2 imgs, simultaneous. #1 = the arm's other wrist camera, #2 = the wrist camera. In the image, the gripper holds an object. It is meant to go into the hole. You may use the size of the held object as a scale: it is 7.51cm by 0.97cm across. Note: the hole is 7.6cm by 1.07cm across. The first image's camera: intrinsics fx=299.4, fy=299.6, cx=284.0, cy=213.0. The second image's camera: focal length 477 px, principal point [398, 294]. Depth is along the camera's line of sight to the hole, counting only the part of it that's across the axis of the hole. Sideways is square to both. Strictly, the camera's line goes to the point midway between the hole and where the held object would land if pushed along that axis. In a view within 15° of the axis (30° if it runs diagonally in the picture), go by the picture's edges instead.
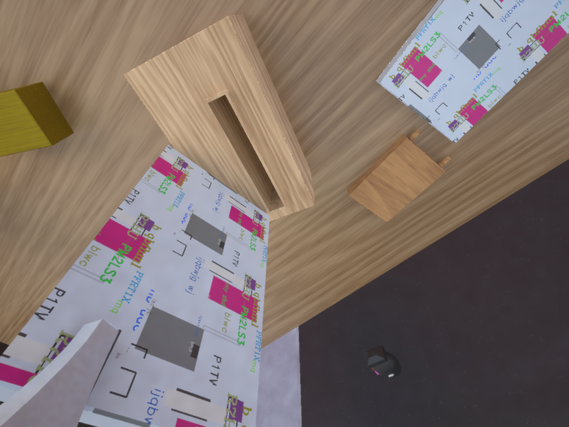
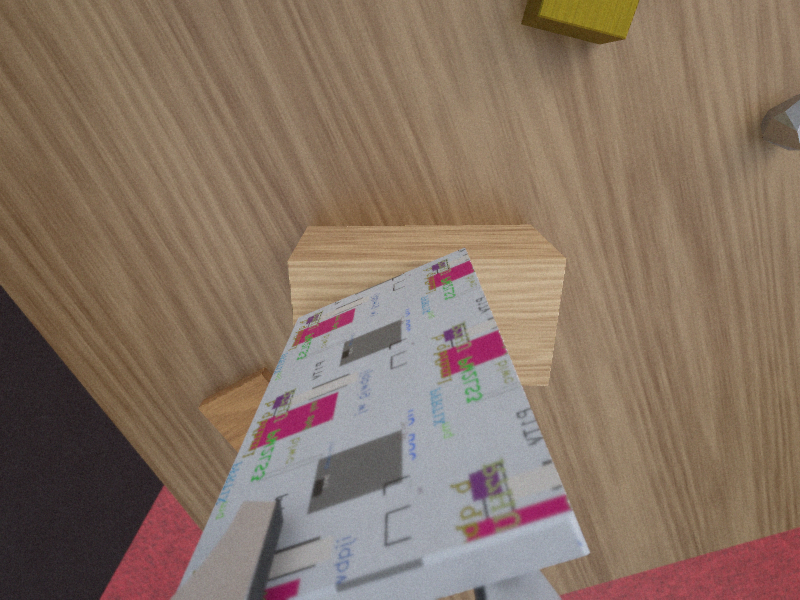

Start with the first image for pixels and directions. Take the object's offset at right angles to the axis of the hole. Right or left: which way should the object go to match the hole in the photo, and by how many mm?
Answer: Right, 12.7 mm
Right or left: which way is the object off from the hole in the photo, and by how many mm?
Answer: Left, 12.7 mm
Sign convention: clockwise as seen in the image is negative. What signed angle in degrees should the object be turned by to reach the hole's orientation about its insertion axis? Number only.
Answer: -24
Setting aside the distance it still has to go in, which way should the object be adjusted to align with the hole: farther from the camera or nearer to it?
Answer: Nearer
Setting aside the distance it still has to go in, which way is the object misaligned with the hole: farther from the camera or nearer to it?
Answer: Farther
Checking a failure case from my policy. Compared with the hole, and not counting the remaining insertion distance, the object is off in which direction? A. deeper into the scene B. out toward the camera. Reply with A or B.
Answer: A
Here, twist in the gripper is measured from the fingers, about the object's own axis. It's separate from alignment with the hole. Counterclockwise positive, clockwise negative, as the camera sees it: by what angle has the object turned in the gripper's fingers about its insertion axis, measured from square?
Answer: 24°
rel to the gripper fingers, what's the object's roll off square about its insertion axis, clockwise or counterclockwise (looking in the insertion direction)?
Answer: counterclockwise
